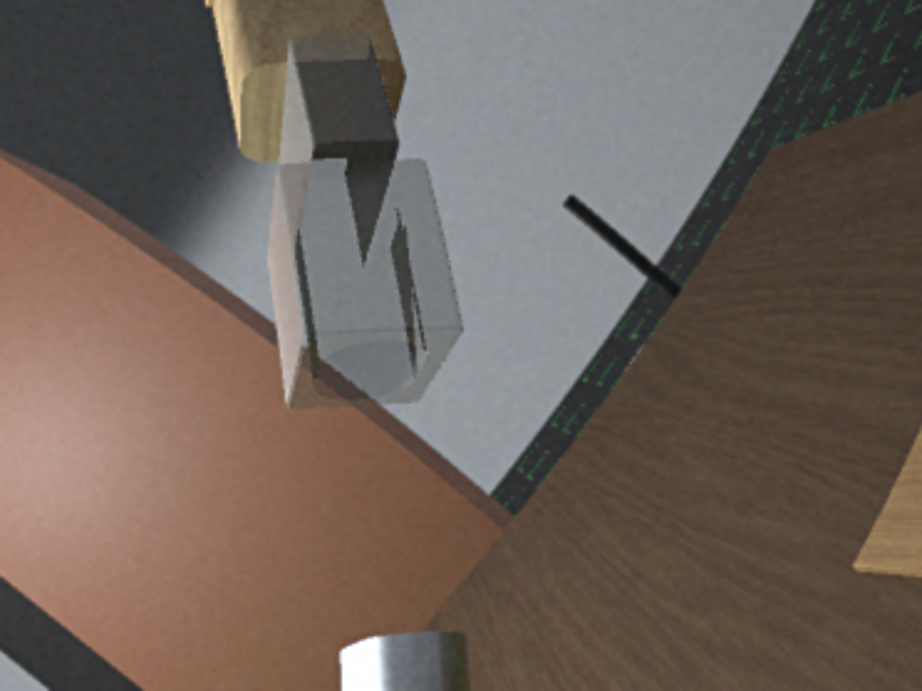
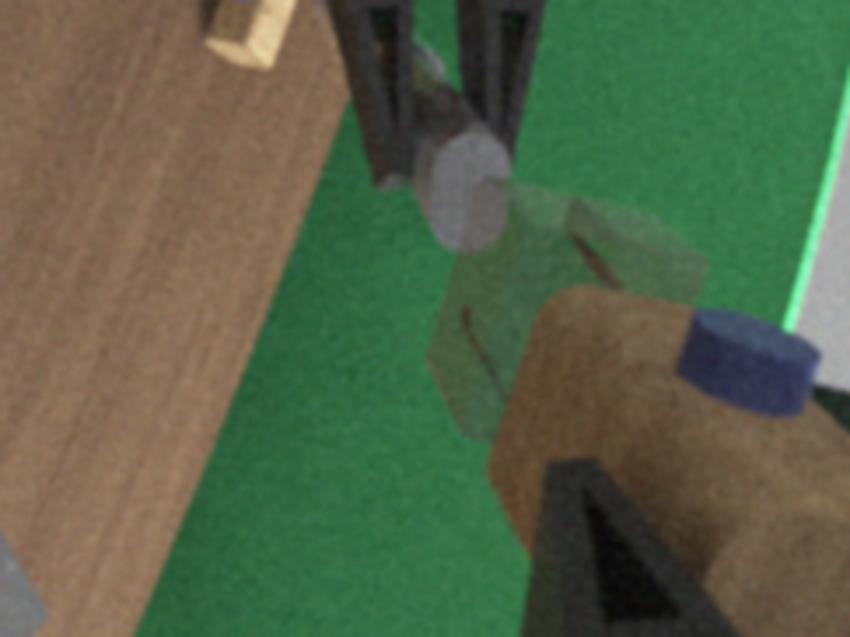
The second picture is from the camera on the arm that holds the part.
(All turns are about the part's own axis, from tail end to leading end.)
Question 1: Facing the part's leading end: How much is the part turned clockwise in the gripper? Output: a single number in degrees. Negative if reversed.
-12
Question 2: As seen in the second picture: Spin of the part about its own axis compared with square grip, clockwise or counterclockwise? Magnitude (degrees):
12 degrees clockwise
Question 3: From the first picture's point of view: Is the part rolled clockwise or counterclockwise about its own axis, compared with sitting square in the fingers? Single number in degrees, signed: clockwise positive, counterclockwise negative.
-12
